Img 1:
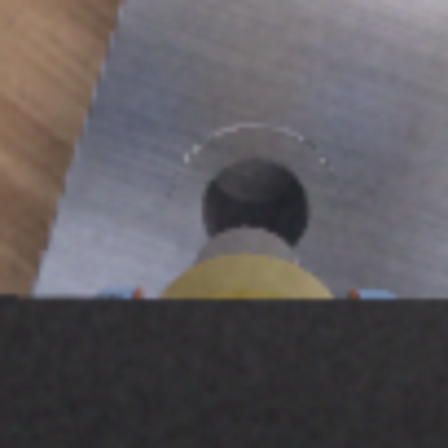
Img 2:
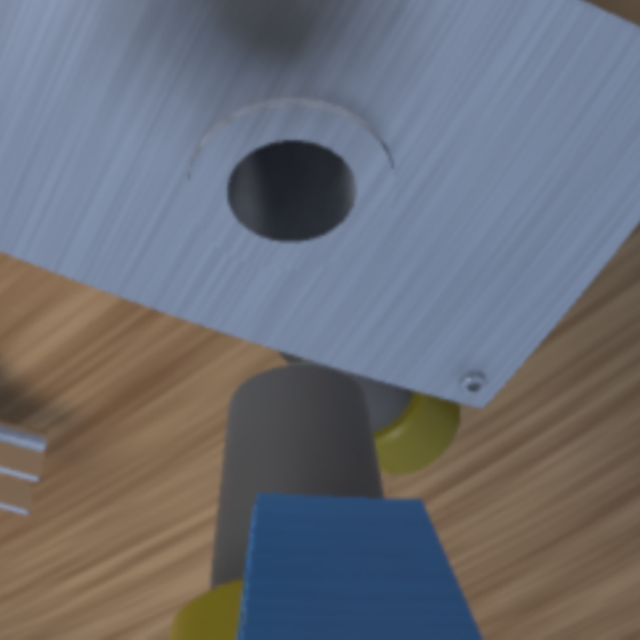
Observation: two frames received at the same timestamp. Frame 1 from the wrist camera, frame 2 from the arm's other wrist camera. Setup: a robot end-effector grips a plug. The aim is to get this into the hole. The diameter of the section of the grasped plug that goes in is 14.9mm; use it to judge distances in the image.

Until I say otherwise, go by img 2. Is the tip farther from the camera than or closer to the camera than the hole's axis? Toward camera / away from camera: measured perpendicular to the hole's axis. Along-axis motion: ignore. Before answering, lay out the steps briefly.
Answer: Img 2: tip at (298, 410), hole at (291, 193)
Img 1: tip at (246, 280), hole at (255, 211)
Let g be the gap along the axis, d the offset away from img 2's camera, and s the offset to the right in img 2
s ≈ -0.1 mm
In img 2 it looks 20.8 mm out along the axis: 0.61 g + 0.79 d = 20.8
In img 1 it looks -1.2 mm across the axis (right is positive): -0.99 d + 0.14 s = -1.2
Solving: g = 32.5 mm, d = 1.2 mm
So: farther
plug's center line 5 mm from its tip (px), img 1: (246, 294)
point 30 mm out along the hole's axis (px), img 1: (256, 273)
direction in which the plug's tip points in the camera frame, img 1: [-0.01, -0.18, 0.98]
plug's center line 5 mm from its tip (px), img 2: (299, 451)
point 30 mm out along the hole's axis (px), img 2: (298, 382)
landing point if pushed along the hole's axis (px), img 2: (291, 201)
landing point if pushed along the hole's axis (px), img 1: (246, 212)
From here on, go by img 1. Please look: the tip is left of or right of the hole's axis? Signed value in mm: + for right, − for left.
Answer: -1.2
